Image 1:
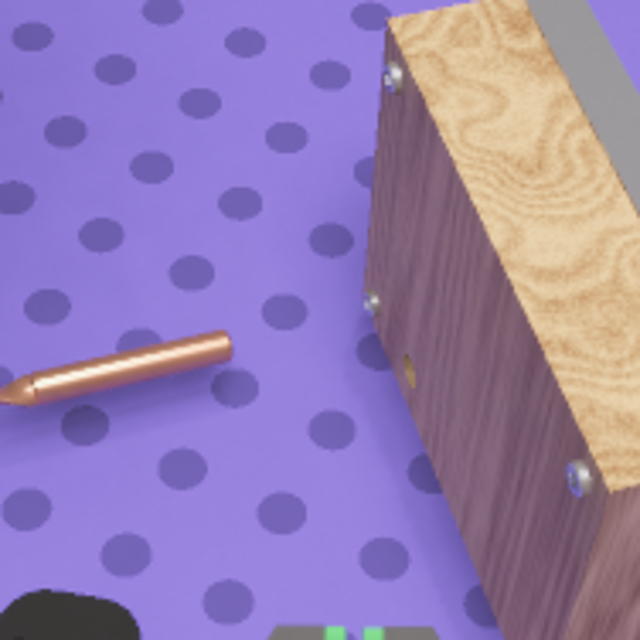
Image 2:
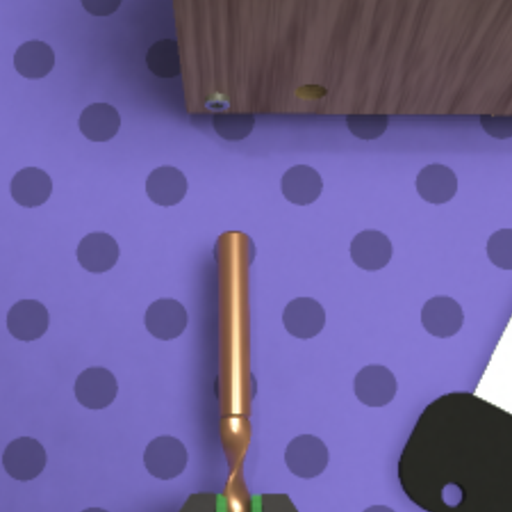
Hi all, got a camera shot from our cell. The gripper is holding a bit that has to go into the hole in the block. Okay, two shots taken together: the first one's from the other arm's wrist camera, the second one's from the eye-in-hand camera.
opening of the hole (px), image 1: (409, 371)
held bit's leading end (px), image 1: (229, 344)
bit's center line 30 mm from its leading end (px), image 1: (34, 389)
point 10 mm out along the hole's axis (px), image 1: (346, 386)
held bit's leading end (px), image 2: (233, 235)
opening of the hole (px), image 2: (310, 92)
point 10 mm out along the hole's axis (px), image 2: (311, 149)
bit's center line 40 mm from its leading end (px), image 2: (236, 480)
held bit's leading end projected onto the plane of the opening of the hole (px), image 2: (234, 93)
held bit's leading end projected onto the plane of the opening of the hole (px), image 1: (382, 309)
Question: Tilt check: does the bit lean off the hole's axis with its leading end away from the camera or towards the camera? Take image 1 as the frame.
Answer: away
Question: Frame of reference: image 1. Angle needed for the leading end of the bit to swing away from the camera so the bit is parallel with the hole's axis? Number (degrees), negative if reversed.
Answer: -2
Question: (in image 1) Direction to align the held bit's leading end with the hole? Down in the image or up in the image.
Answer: down
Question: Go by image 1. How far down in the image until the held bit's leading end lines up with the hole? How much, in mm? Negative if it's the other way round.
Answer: 10.2
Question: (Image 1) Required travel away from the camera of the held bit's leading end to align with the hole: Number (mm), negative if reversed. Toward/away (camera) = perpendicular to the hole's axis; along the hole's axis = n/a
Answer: -7.7
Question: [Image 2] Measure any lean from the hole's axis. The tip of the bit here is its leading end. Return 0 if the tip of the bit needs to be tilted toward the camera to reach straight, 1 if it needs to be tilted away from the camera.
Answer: 0
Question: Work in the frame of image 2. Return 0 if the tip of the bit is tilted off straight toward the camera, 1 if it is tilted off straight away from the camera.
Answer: 1
